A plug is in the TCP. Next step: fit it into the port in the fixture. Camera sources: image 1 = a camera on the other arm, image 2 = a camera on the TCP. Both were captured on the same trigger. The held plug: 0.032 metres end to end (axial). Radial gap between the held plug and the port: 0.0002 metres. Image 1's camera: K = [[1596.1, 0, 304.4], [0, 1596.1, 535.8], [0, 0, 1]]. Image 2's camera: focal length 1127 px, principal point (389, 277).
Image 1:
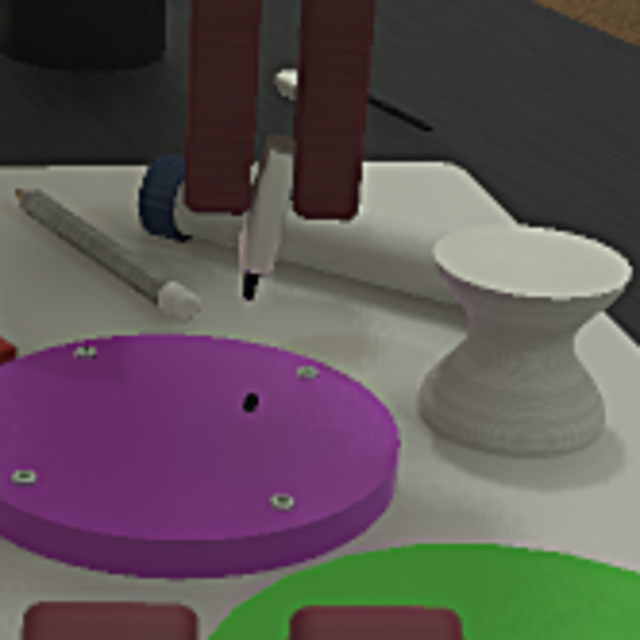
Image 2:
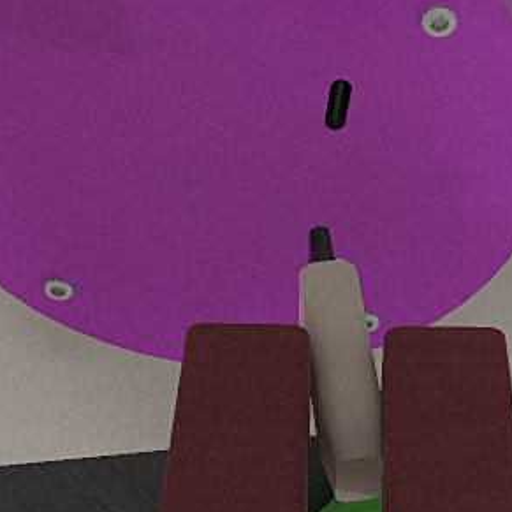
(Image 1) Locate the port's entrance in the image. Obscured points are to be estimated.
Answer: (251, 402)
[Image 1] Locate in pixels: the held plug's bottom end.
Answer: (247, 291)
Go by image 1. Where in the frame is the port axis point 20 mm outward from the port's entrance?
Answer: (255, 315)
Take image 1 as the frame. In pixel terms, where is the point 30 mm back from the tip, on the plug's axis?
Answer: (280, 153)
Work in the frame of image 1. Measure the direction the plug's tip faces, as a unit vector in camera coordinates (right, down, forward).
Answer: [-0.23, 0.79, 0.56]
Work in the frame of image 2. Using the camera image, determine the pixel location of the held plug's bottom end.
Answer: (318, 247)
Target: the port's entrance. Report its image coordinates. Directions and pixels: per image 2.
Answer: (337, 105)
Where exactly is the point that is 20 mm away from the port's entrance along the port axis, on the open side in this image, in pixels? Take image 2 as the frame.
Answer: (335, 206)
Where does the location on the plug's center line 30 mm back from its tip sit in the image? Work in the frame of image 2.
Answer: (356, 464)
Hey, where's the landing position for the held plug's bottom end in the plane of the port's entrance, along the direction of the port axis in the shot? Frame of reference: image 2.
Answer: (324, 113)
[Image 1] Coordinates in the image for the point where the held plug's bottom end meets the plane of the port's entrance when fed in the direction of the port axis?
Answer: (242, 405)
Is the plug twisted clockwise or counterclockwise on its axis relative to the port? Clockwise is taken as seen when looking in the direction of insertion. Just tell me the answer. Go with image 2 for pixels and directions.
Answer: counterclockwise
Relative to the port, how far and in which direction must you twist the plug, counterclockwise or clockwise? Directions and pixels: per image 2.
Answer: Twist it 7° clockwise.
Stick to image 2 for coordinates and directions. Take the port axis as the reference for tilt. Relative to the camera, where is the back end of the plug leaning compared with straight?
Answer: Away from the camera
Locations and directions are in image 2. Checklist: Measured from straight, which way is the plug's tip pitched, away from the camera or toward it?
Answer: The tip is pitched 5° toward the camera.
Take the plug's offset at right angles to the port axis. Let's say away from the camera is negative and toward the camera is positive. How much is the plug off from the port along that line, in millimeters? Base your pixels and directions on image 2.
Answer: -1.5 mm
